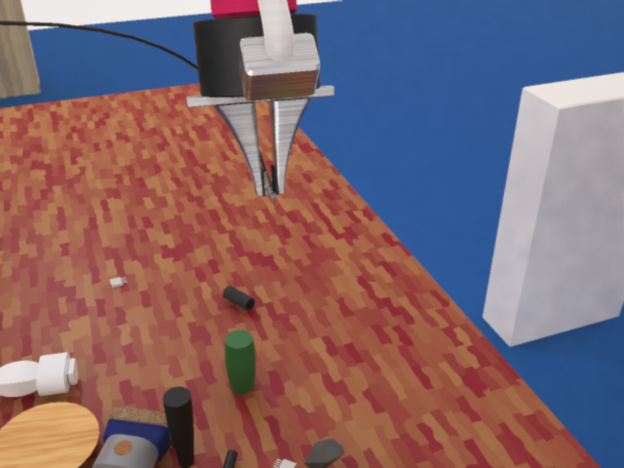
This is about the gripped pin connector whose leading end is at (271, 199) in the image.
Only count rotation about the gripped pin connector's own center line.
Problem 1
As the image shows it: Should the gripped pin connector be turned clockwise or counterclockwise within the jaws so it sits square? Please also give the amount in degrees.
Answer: 20.4° clockwise

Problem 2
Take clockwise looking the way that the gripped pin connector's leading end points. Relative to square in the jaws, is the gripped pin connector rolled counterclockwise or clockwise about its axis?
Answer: clockwise
